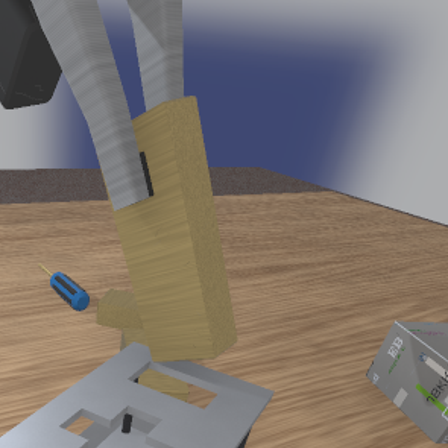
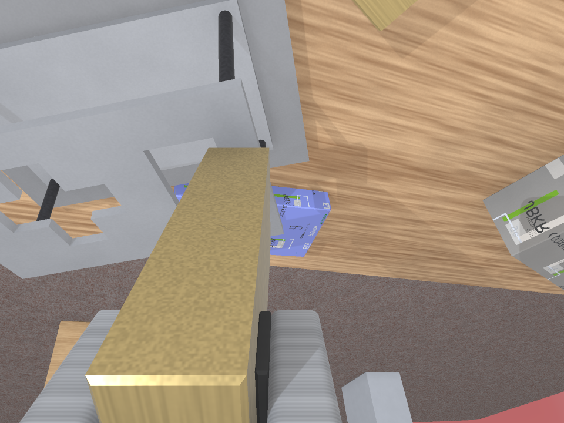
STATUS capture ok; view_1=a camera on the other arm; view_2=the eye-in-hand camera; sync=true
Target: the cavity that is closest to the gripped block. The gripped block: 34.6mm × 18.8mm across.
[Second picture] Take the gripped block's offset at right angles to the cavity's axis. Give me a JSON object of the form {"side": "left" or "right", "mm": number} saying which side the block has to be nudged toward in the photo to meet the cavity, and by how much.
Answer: {"side": "left", "mm": 14.6}
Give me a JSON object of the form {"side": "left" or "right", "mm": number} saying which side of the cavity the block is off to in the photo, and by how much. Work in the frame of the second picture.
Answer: {"side": "right", "mm": 14.6}
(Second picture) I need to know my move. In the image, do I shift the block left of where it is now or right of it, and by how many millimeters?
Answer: Left of it, 14.6 mm
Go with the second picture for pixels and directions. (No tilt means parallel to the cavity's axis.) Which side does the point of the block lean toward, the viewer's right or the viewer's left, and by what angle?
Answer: The viewer's right, 8°
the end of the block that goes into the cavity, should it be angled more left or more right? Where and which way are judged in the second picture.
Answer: left
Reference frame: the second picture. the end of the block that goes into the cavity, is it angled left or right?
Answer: right
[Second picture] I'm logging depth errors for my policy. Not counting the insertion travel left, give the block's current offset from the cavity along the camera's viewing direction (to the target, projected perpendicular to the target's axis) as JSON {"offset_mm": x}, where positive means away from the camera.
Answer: {"offset_mm": -3.7}
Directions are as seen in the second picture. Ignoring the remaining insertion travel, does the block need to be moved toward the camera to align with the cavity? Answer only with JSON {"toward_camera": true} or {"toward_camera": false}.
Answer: {"toward_camera": false}
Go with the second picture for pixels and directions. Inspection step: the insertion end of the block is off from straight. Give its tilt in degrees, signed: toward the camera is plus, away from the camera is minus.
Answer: -25°
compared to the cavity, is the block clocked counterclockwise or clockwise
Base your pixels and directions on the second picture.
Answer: clockwise
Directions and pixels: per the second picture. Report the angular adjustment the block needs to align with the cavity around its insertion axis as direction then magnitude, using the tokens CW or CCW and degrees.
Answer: CCW 10
